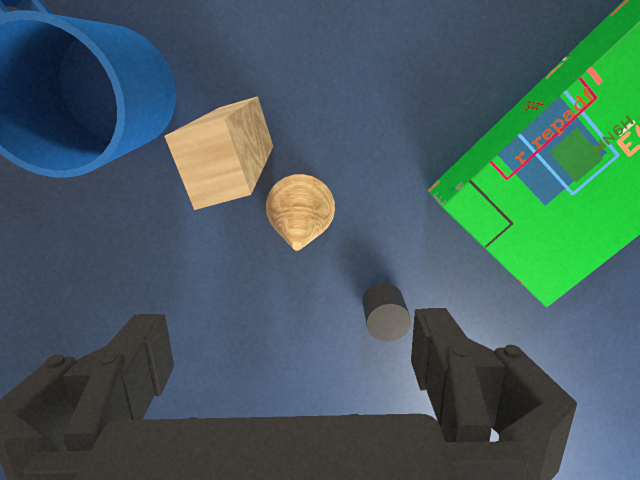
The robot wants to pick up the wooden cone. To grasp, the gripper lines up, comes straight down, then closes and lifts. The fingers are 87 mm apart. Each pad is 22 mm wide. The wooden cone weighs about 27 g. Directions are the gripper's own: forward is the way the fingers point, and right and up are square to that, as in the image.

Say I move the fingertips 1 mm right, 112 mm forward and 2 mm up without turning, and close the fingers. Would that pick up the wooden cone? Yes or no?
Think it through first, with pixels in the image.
Open fingertips: [228, 225] and [374, 222]
Their height above the table: 45 mm
Way in: clear.
The fingers overlap it by 21 mm from their tips.
Width at the pads: 18 mm
Once gripped, the pads press on it about 20° from head-on.
Weight: about 27 g
Center of mass: [299, 217], 1 mm horizontally from the middle of where it's gripped
The pads can hold that.
Answer: Yes
